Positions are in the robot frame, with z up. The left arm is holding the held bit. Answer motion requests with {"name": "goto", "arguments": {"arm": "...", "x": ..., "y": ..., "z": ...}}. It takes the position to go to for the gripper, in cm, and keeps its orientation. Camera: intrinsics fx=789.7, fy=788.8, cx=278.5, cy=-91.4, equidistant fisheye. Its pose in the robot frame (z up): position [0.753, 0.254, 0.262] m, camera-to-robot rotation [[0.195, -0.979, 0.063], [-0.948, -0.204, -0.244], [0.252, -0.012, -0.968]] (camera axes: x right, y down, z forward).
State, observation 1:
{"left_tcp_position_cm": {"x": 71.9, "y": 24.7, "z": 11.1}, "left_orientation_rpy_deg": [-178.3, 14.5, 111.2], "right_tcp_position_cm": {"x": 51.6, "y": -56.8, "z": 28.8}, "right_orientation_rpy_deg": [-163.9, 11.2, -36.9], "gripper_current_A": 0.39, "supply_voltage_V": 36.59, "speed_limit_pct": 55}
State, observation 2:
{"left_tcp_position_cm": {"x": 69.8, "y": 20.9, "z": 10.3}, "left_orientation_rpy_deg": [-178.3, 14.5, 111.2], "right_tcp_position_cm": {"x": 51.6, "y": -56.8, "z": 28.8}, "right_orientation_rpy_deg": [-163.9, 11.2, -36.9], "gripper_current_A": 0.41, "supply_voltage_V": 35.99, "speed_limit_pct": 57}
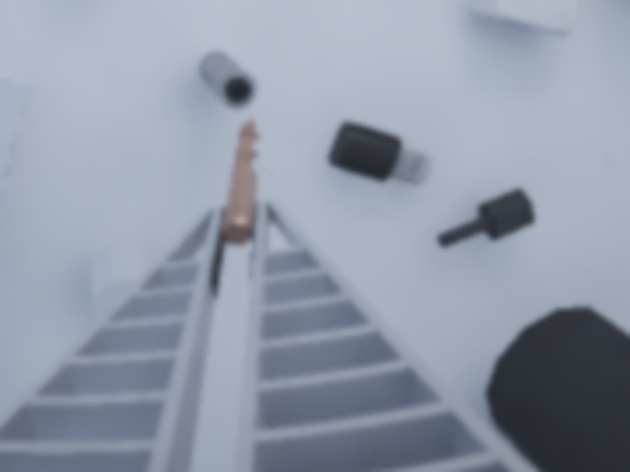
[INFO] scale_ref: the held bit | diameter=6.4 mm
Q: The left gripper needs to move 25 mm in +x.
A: {"name": "goto", "arguments": {"arm": "left", "x": 72.3, "y": 20.9, "z": 10.3}}

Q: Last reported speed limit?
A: 57%

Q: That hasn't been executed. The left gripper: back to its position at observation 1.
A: {"name": "goto", "arguments": {"arm": "left", "x": 71.9, "y": 24.7, "z": 11.1}}
